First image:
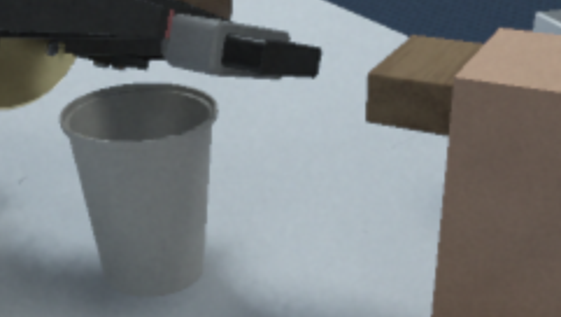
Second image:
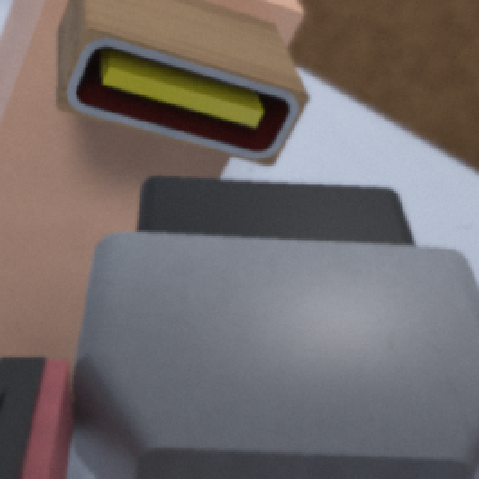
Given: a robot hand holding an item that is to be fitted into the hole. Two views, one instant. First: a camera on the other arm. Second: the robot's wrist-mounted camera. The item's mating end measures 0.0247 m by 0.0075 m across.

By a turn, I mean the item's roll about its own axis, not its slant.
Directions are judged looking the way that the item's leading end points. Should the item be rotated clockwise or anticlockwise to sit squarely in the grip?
anticlockwise
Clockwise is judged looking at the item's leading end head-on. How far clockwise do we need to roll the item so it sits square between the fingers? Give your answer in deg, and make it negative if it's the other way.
3
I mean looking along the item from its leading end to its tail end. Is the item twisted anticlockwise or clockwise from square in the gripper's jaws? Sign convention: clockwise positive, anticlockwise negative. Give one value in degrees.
-3
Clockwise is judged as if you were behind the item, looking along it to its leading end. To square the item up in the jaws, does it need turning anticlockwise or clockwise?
anticlockwise
